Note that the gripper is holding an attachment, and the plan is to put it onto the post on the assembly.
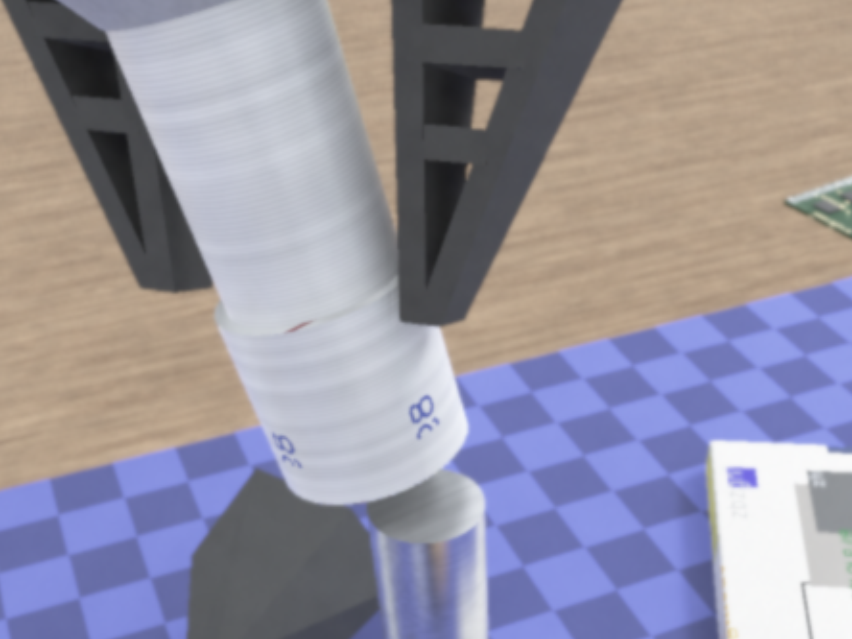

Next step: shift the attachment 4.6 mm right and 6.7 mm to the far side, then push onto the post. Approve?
No. That move goes the wrong way. Tilt the attachment's top 12° right and 7° to the near side, pivoting on its leading end. Move the attachment 4.6 mm right and 6.7 mm to the near side. Then guide it straight on.
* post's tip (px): (425, 504)
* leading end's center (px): (376, 450)
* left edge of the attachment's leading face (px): (286, 475)
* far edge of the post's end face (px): (421, 468)
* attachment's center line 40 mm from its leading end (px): (223, 30)
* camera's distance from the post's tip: 11.2 cm
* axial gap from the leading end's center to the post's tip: 2.4 mm
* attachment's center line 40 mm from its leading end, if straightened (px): (326, 28)
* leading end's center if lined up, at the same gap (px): (424, 485)
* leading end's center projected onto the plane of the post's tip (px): (378, 468)
